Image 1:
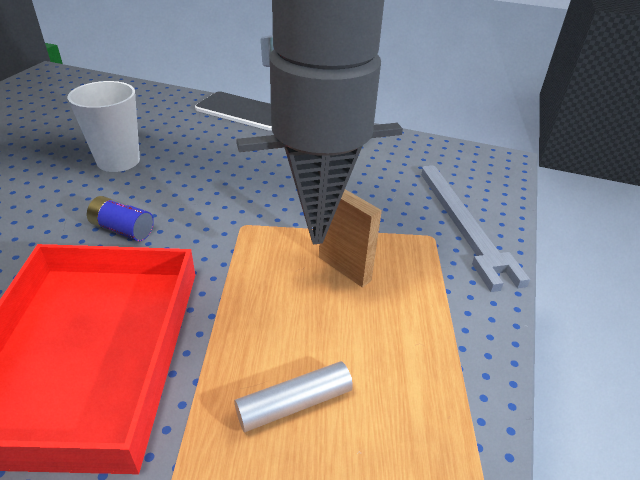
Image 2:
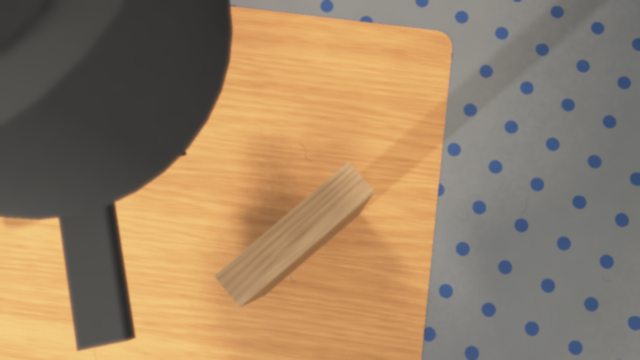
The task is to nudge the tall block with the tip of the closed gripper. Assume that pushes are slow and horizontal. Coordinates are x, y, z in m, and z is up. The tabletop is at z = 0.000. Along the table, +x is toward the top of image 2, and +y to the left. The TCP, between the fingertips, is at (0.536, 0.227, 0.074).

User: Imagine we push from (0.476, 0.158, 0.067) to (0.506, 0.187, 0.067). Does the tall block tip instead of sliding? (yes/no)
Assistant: yes
